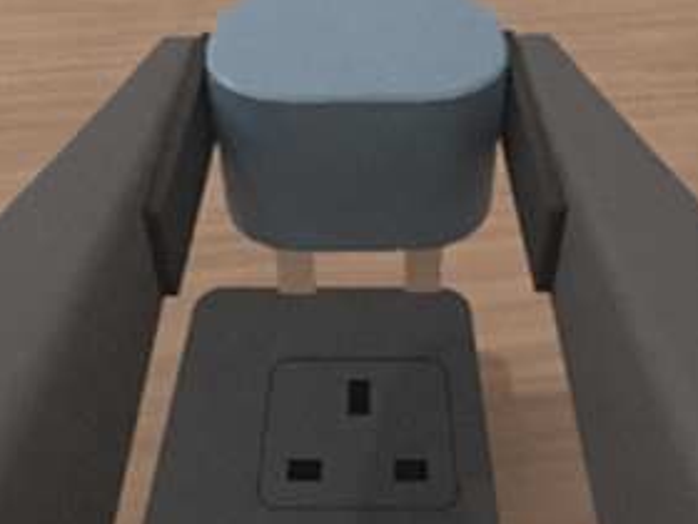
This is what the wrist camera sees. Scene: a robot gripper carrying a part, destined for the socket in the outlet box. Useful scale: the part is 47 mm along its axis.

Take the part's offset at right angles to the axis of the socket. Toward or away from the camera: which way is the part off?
Away from the camera
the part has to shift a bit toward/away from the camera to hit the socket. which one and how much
toward, 5.6 mm
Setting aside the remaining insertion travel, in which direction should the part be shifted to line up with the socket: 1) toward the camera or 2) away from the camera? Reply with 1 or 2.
1
